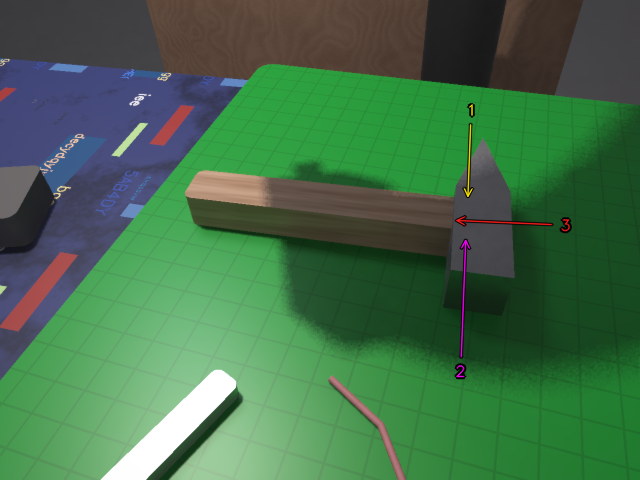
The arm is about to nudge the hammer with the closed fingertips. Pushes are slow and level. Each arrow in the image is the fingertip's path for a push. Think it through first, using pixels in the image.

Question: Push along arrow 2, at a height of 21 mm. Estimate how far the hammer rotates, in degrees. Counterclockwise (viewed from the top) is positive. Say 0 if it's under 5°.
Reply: Center of mass: (463, 228)
Path: (461, 357) to (465, 240)
Looking along the push, its line passes 1 mm right of the center of mass.
That leaves almost no lever to turn it.
Answer: 0
